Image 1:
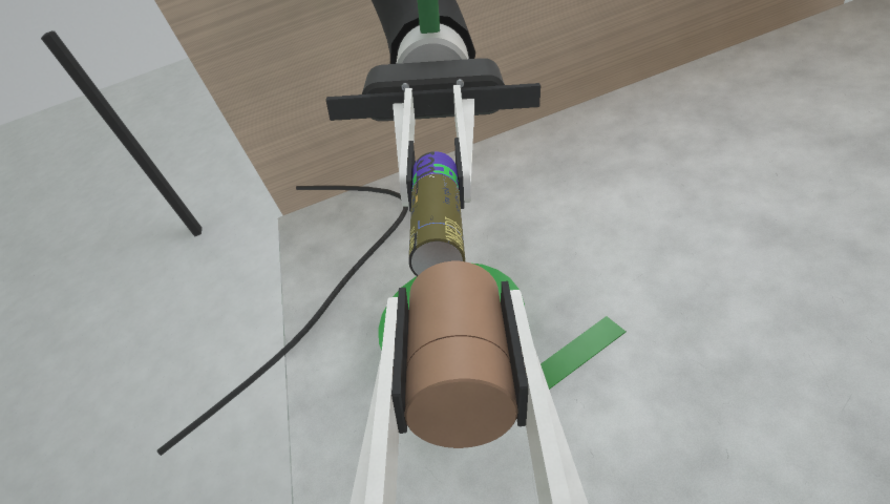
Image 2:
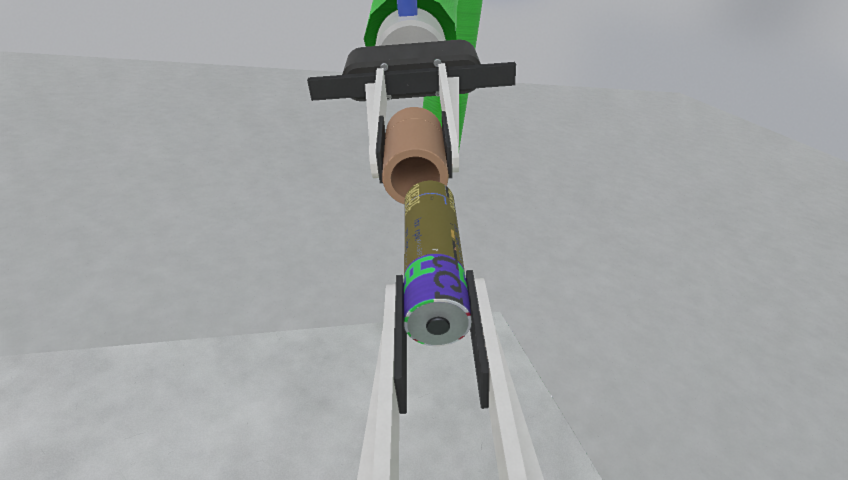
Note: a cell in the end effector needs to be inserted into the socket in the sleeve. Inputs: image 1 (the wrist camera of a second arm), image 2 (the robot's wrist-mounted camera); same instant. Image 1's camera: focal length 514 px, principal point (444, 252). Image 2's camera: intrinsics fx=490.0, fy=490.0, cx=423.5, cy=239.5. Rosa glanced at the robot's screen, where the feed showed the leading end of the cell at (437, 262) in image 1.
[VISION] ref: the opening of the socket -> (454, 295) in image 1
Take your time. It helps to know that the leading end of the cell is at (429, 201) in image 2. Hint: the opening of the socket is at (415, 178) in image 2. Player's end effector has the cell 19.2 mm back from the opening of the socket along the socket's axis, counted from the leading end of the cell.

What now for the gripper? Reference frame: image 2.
Shift the cell 5.6 mm left. Then slide it straight in.
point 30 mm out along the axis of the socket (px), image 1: (451, 242)
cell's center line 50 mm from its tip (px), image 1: (435, 192)
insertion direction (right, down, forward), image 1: [0.03, 0.60, -0.80]
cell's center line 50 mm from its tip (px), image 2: (434, 281)
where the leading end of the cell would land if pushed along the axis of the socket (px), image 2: (427, 179)
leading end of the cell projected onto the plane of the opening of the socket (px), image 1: (437, 297)
